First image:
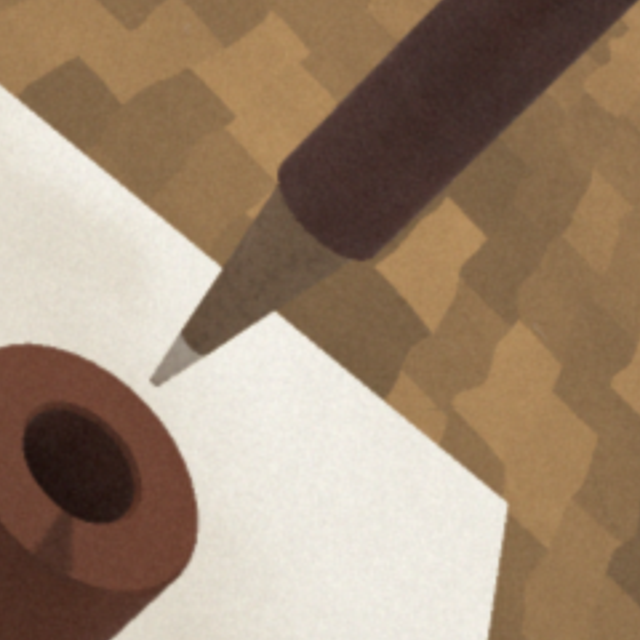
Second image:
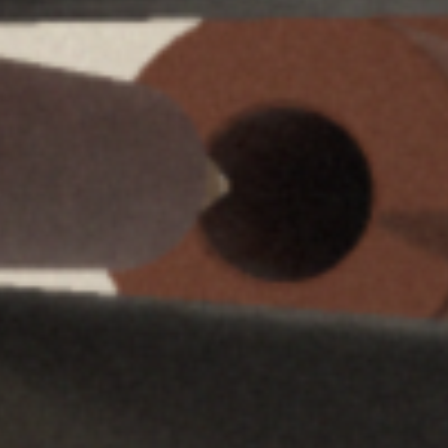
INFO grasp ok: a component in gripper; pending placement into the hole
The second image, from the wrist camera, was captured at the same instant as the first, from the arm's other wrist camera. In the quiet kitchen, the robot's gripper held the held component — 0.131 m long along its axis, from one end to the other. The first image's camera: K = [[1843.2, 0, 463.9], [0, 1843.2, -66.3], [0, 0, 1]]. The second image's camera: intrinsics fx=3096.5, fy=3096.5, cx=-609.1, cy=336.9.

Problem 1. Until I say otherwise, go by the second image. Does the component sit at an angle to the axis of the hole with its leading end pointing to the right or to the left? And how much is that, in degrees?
0 degrees
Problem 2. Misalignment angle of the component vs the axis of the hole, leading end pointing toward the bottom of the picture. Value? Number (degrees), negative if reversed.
0
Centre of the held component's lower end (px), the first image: (154, 381)
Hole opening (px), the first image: (82, 462)
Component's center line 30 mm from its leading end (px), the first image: (413, 124)
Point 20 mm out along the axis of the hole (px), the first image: (245, 300)
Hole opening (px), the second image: (282, 194)
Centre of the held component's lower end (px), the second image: (219, 185)
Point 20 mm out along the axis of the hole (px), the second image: (190, 186)
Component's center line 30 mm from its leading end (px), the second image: (55, 170)
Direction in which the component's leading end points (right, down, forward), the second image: [0.49, -0.02, 0.87]
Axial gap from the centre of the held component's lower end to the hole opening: 9 mm
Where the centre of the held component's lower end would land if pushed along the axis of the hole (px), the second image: (258, 188)
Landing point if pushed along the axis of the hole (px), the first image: (86, 449)
